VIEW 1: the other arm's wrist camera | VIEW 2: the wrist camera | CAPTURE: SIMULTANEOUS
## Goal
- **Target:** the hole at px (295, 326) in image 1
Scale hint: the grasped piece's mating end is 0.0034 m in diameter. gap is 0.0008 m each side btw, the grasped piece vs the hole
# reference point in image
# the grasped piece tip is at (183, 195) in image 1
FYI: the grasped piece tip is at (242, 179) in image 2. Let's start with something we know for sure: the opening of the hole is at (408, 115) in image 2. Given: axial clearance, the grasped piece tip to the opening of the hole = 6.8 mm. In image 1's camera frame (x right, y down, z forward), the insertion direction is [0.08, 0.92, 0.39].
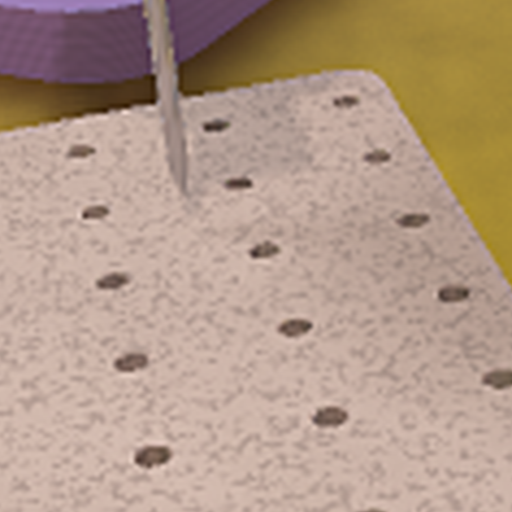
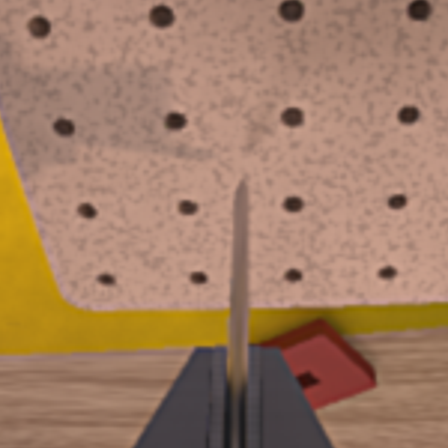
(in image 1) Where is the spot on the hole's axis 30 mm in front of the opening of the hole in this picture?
(272, 145)
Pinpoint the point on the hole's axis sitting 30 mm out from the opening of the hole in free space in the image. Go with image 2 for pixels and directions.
(437, 211)
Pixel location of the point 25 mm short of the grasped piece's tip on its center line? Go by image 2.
(240, 265)
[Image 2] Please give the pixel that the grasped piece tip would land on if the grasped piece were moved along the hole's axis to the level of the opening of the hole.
(242, 159)
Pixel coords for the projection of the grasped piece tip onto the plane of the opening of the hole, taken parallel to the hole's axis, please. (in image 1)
(188, 231)
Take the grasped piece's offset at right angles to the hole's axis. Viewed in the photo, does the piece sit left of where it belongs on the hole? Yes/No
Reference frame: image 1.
Yes
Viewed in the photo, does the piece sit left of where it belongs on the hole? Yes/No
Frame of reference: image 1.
Yes
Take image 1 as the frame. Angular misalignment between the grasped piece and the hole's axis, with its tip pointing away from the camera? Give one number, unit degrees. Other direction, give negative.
0.0
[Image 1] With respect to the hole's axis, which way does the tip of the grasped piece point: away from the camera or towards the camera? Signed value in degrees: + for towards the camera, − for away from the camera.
0.0
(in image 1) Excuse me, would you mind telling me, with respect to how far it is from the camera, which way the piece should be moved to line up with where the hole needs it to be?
Nearer the camera
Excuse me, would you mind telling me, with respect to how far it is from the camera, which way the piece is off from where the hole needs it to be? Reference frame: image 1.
Too far from the camera
